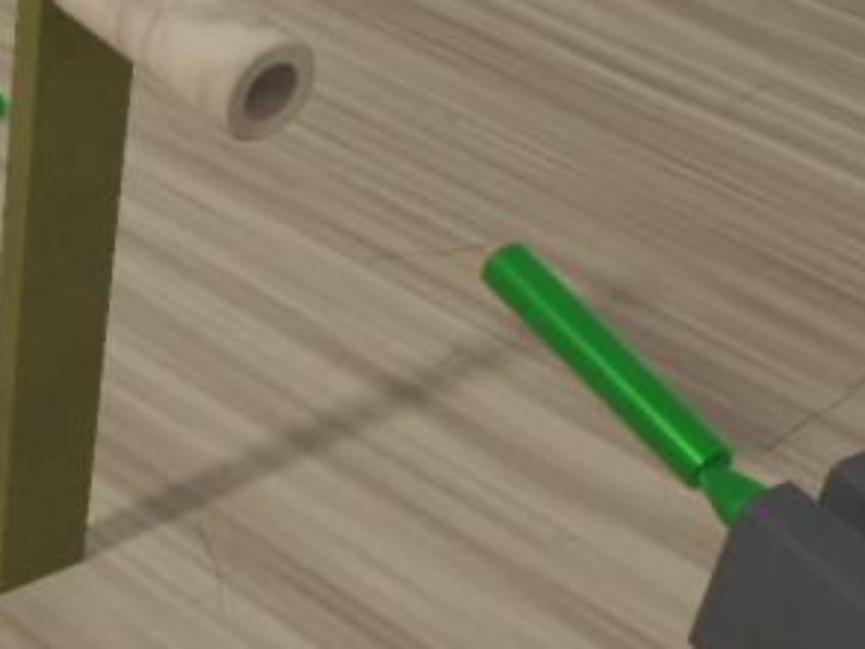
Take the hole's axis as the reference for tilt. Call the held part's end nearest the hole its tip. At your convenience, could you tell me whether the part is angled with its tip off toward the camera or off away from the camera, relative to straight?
Toward
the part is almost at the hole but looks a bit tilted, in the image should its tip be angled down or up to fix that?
its tip should be angled down.
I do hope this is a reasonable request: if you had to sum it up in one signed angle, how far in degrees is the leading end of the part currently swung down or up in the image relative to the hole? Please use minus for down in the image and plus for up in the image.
+8°
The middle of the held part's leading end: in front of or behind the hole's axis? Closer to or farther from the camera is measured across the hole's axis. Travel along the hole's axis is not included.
in front
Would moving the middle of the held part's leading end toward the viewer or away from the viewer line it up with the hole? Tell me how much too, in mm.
away, 1.1 mm
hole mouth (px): [271, 92]
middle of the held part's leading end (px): [499, 259]
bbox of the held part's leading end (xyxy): [481, 243, 516, 275]
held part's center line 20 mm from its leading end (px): [637, 397]
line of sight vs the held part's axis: 64°
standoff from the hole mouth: 36.6 mm
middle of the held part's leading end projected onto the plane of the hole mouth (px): [264, 90]
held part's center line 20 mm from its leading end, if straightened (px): [649, 367]
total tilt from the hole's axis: 11°
